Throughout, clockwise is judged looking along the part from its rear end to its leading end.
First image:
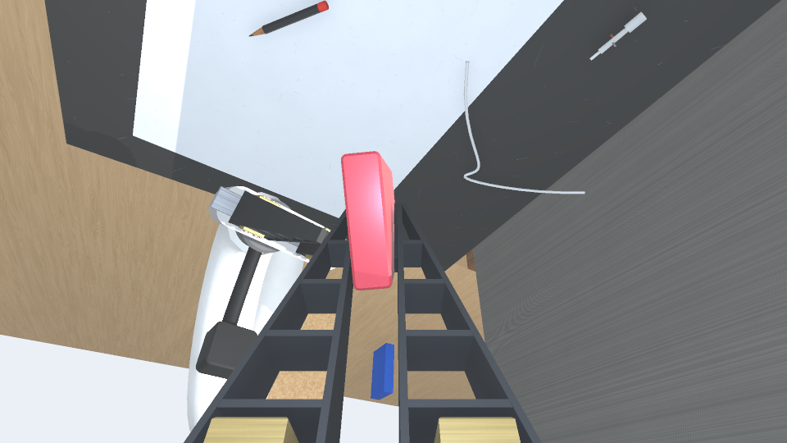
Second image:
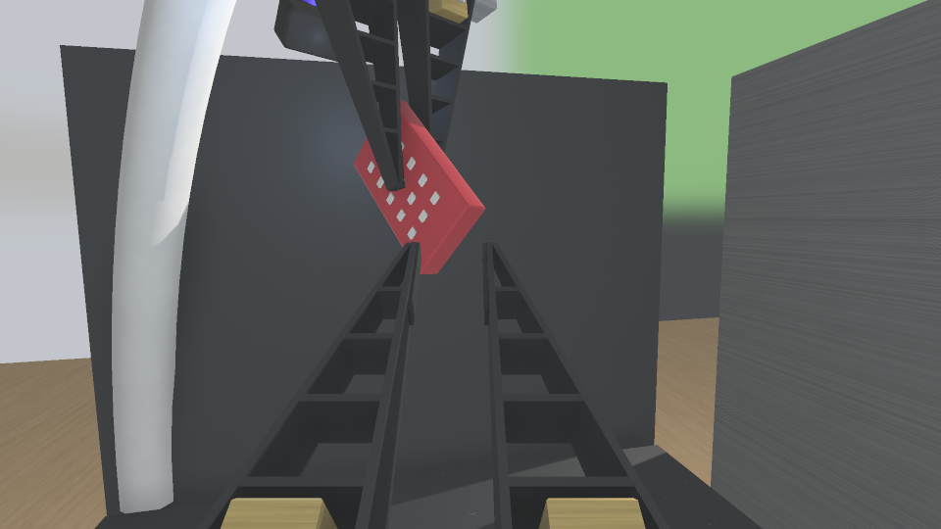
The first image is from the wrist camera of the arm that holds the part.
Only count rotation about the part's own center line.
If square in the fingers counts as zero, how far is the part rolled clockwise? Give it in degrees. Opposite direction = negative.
-5
